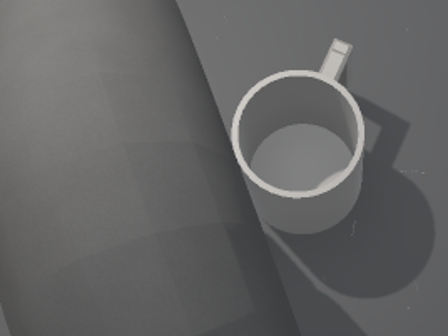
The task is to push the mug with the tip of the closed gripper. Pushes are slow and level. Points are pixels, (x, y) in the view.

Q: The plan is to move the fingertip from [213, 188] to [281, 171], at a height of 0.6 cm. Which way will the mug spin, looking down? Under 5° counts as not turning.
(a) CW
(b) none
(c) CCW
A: b

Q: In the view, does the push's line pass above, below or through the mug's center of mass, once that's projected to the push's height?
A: Through it

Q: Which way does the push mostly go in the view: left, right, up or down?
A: right
